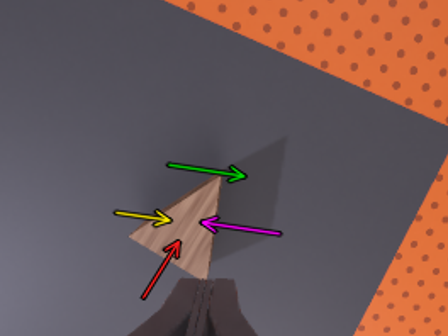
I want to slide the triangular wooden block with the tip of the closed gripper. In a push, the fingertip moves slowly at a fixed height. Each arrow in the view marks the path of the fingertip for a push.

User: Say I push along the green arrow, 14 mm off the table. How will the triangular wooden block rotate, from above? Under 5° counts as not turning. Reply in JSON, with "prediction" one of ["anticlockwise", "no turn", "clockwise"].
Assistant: {"prediction": "clockwise"}
